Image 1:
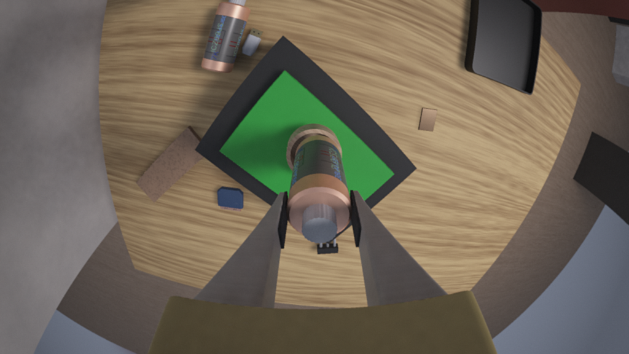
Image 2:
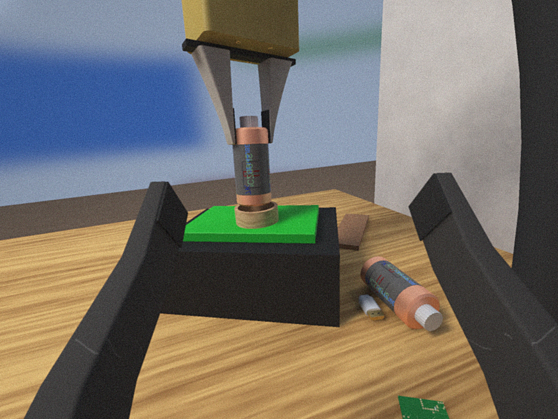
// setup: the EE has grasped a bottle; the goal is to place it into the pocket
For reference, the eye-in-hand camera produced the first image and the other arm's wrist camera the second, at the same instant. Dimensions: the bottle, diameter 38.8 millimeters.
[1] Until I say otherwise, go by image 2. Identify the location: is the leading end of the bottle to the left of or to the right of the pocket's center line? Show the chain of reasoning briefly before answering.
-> Leading end at [254, 203], pocket at [256, 206]
Gap along the axis ≈ 4.9 mm
Pushed straight in, it lands at [254, 207]
Its miss has a component of 1.3 px to the left
Scale that way ≈ 0.87 px/mm
Offset = 1.3 / 0.87 = 1.5 mm
=> Left
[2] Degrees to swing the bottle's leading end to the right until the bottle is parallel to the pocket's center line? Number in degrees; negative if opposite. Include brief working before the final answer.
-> Leading end at [254, 203]
50 mm back along its center line: [251, 158]
If it were straight, that would be at [250, 158]
The difference has a component of 1.4 px to the right
At about 0.92 px/mm, that's 1.4 / 0.92 = 1.5 mm
Its tail end leans asin(1.5 / 50) = 2° that way, so its leading end points to the left
=> 2
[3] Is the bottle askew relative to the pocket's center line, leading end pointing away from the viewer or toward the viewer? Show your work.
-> If it were straight, the bottle would be seen about 75° from end-on
It's seen about 79° from end-on
Its tail end leans 79 - 75 = 4° away from the viewer, so its leading end points toward the viewer
=> Toward
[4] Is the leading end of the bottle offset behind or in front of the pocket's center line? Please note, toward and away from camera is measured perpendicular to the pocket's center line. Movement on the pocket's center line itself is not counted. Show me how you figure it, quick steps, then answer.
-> Image 2: leading end at [254, 203], pocket at [256, 206]
Image 1: leading end at [318, 155], pocket at [314, 155]
Let g be the gap along the axis, d the offset away from image 2's camera, and s the offset to the right in image 2
s ≈ -1.5 mm
In image 2 it looks 3.7 mm out along the axis: 0.96 g + 0.28 d = 3.7
In image 1 it looks 0.0 mm out along the axis: 0.39 g + 0.77 d - 0.5 s = 0.0
Solving: g = 4.9 mm, d = -3.4 mm
=> In front
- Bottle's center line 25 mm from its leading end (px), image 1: [318, 169]
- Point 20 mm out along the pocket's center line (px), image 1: [315, 165]
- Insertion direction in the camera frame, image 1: [-0.06, -0.47, 0.88]
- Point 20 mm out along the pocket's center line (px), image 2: [254, 189]
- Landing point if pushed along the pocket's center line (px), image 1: [317, 153]
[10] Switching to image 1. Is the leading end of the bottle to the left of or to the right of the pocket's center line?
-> Right
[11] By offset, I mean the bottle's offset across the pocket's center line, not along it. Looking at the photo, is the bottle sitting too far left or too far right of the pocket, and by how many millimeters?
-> Too far right, 3.3 mm
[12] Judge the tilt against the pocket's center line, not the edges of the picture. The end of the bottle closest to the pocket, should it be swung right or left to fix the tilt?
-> It should be swung left.
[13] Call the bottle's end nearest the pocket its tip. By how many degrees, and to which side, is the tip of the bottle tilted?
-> 4° to the right
